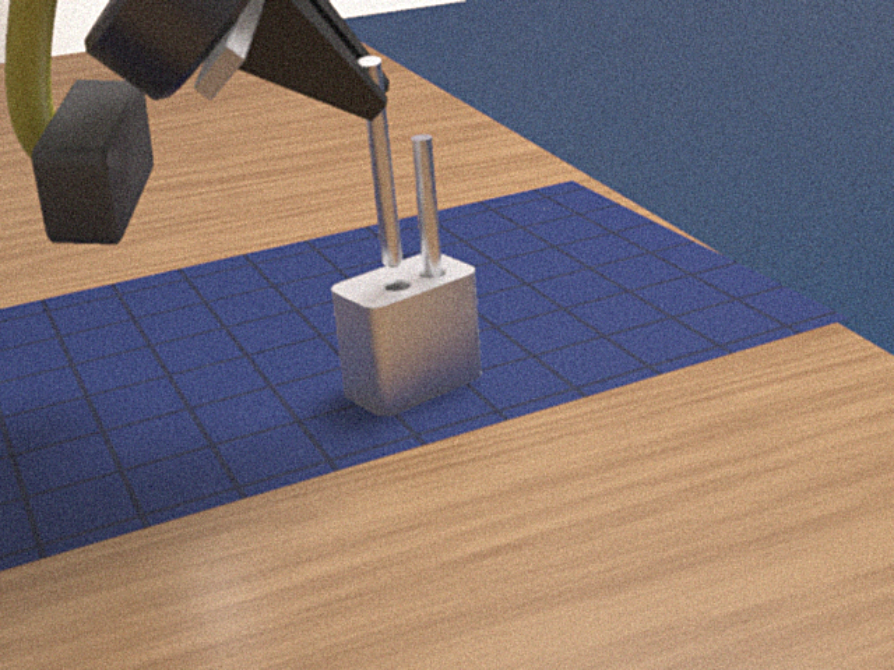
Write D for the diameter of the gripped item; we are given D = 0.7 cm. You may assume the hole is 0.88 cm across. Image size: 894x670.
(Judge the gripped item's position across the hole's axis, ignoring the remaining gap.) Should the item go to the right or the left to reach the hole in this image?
The right

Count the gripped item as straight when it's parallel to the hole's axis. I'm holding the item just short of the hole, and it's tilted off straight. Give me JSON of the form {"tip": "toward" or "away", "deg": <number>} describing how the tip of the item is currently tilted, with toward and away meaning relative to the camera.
{"tip": "away", "deg": 11}

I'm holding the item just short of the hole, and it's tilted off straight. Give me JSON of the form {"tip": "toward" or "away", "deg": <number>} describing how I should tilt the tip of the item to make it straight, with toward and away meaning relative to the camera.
{"tip": "toward", "deg": 11}
